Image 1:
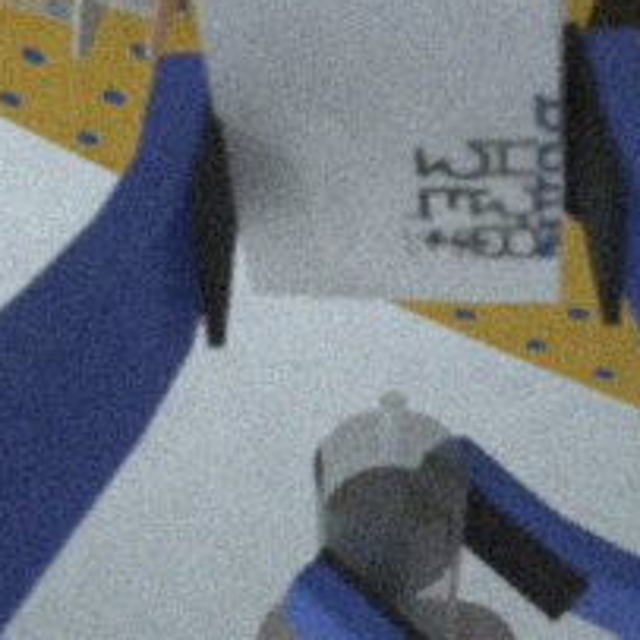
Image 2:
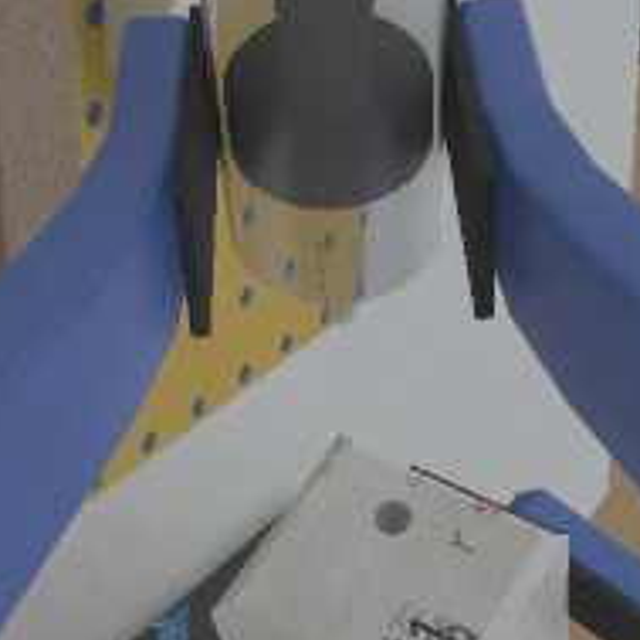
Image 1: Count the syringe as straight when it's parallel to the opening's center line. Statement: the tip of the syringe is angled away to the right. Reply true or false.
true

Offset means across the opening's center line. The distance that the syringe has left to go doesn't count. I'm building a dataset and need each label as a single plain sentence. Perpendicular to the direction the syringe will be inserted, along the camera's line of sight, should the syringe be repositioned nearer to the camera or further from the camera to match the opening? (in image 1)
It should be repositioned nearer to the camera.

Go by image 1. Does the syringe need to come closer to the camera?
Yes.
